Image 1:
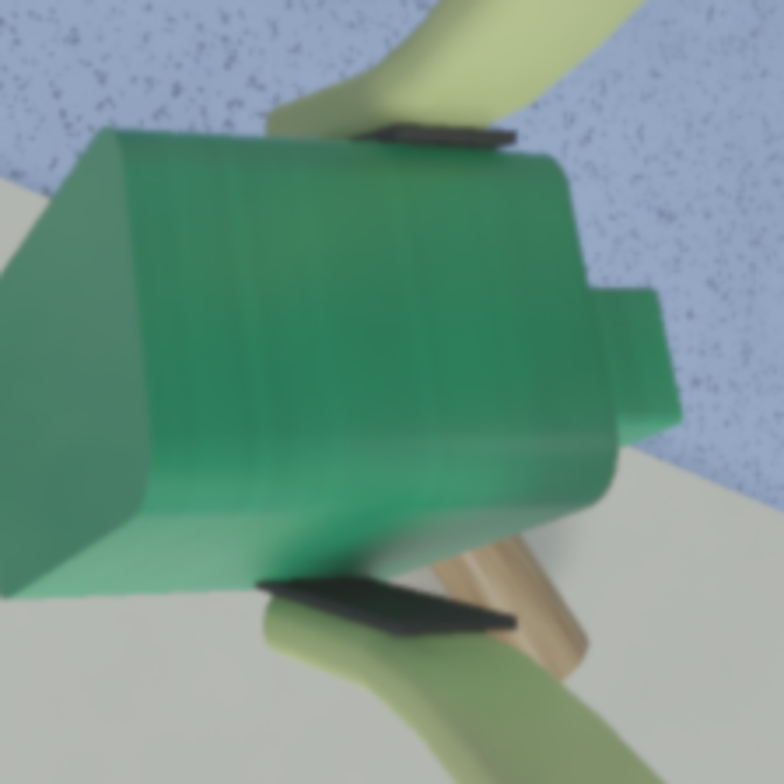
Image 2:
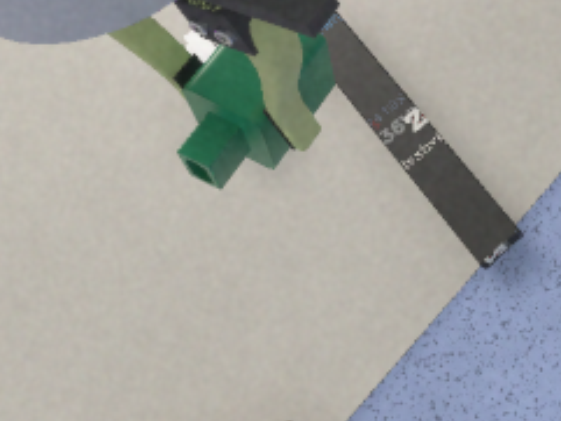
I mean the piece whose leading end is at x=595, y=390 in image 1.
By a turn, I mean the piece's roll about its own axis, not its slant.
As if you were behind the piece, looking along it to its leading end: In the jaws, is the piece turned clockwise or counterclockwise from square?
Counterclockwise

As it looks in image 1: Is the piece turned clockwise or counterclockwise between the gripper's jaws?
Counterclockwise

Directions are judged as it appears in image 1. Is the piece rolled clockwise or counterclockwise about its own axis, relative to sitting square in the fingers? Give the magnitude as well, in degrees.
Counterclockwise, 17°
